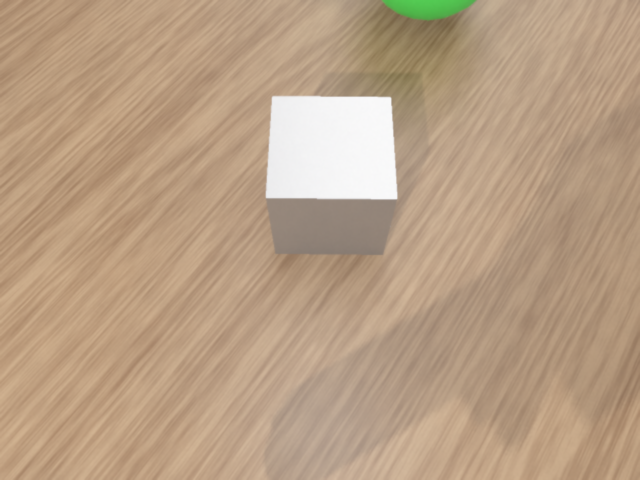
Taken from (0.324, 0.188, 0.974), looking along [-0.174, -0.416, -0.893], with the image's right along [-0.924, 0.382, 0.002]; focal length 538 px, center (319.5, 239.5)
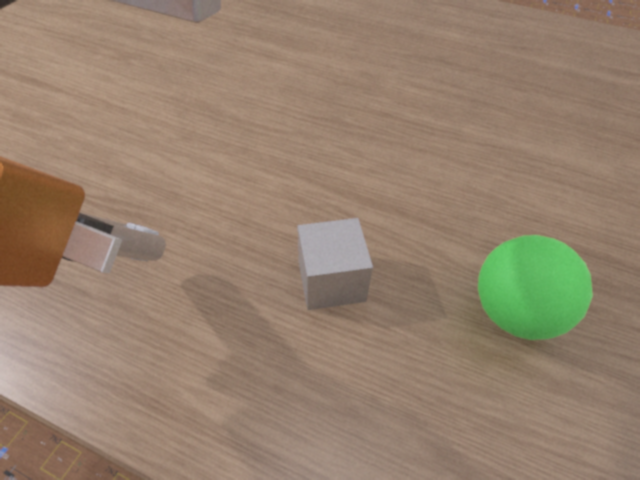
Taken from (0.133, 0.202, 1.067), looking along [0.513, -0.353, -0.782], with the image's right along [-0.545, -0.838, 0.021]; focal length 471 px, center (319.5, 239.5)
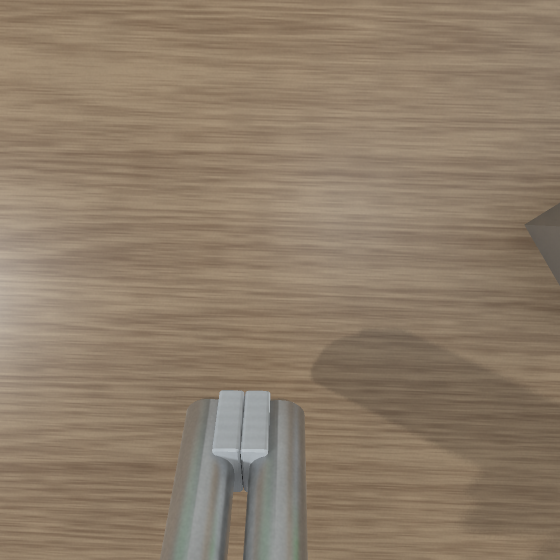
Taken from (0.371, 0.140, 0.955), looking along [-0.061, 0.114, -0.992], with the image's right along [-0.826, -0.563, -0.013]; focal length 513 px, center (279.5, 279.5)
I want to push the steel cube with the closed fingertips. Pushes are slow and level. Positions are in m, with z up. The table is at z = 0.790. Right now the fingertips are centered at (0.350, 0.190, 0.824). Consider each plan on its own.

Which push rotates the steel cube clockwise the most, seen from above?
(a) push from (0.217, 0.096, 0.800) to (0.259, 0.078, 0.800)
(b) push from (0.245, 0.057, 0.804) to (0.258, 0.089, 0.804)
(b)
